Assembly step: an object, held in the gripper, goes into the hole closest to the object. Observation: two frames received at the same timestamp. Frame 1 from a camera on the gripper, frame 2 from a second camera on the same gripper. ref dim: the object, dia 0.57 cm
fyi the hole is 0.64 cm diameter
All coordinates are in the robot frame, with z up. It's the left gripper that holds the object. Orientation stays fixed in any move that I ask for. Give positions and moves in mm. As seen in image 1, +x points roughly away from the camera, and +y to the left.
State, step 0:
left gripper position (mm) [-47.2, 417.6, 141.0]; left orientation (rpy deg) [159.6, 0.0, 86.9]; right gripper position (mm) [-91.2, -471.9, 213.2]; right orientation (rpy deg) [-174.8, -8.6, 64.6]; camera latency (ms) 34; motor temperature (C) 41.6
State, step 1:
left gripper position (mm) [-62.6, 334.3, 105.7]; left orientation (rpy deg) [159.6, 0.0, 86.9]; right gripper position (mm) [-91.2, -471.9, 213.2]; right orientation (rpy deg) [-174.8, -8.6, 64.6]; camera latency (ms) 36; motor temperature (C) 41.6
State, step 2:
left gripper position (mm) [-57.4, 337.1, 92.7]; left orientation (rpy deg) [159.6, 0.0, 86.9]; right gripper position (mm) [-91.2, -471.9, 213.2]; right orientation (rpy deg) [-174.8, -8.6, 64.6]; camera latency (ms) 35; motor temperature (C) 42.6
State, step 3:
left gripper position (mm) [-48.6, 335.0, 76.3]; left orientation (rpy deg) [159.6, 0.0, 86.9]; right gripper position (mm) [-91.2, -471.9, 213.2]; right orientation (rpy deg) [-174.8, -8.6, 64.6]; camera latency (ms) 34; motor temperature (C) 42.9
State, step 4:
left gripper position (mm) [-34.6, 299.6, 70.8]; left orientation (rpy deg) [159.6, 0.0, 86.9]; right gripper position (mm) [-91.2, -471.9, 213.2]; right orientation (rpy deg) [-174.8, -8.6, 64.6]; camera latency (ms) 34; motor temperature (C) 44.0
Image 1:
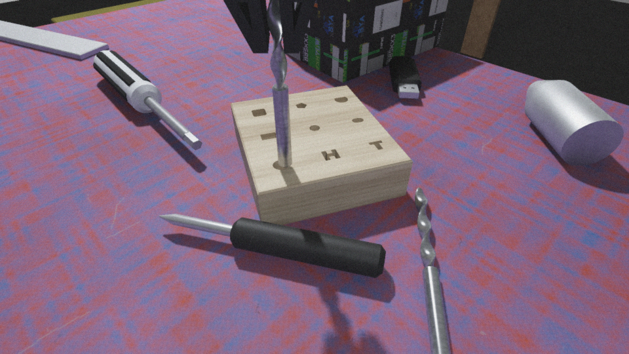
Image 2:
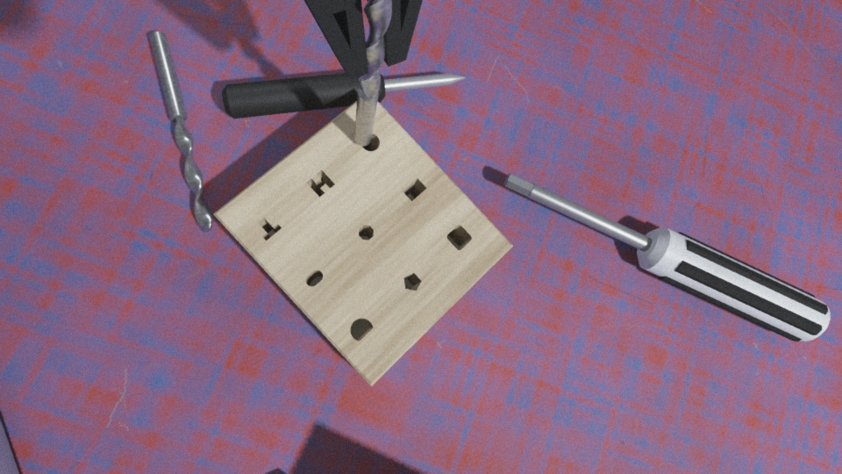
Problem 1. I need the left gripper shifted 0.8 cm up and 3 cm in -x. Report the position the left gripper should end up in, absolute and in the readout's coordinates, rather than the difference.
[-64.6, 299.6, 78.8]
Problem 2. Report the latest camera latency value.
34 ms
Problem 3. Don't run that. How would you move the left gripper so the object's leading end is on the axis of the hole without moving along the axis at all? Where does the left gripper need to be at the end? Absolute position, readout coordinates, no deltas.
[-32.9, 301.7, 70.8]
